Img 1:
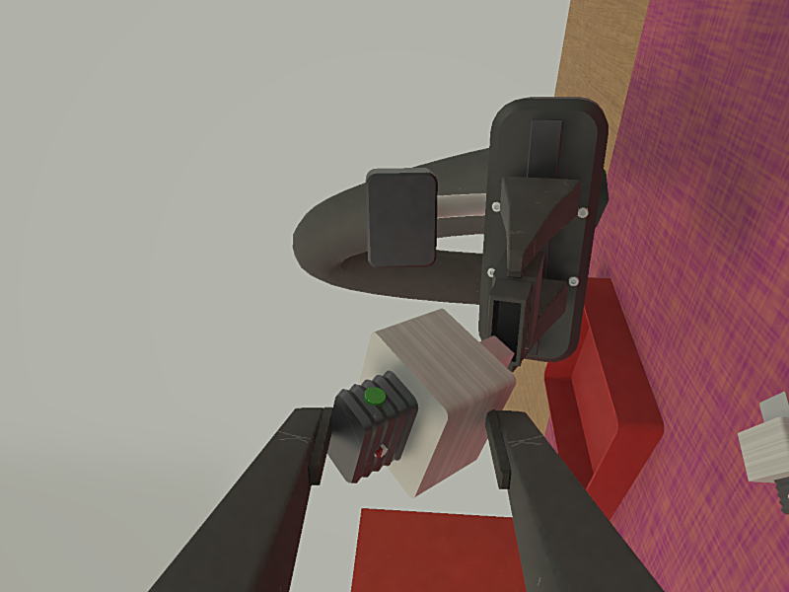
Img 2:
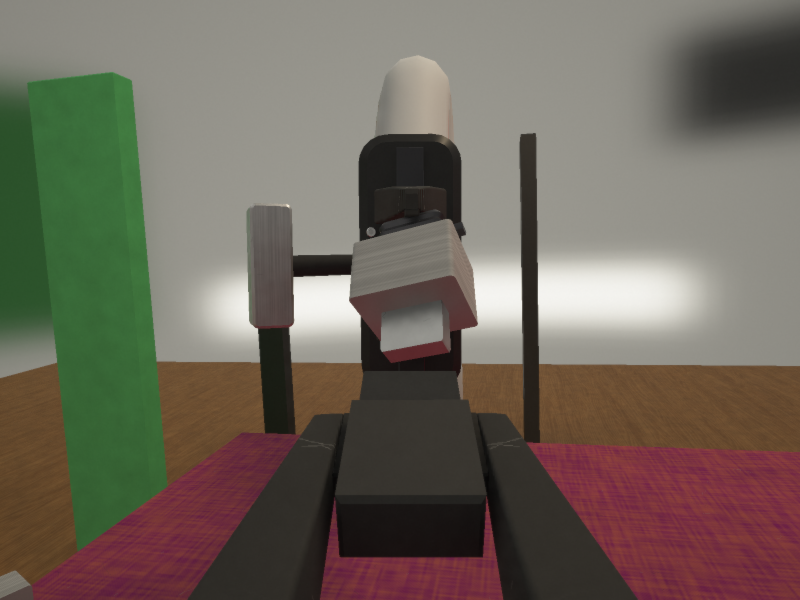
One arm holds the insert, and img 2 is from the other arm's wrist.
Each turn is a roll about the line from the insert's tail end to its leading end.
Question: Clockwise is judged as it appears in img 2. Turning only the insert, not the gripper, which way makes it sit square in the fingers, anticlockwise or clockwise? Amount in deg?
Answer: Clockwise, 20 degrees

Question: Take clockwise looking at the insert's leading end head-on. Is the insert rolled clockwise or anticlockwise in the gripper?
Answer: Anticlockwise

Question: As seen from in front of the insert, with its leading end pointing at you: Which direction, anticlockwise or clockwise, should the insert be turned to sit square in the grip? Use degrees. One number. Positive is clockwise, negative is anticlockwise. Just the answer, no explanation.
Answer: 20

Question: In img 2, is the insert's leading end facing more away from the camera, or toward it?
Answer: Toward
